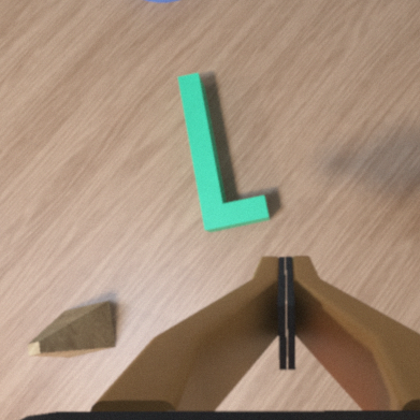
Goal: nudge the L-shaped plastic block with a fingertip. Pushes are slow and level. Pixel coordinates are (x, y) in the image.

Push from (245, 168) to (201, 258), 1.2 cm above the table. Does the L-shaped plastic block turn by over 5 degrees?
Yes.
